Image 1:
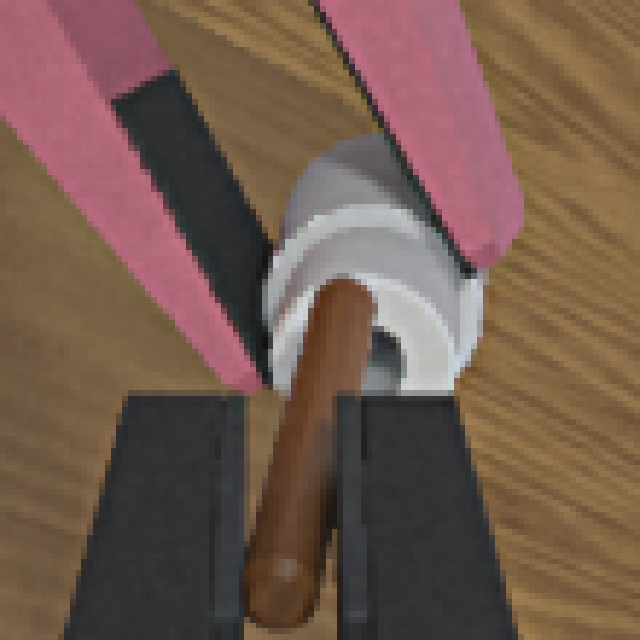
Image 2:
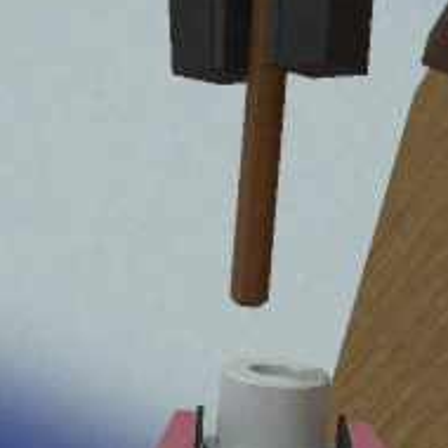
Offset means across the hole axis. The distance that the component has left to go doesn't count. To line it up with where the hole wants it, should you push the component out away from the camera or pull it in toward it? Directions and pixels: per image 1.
Push out
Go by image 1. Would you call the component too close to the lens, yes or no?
Yes
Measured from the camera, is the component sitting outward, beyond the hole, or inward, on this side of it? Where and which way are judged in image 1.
Inward
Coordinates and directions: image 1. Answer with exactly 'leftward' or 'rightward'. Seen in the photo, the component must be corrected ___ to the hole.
rightward
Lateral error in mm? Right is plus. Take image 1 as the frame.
-1.9 mm
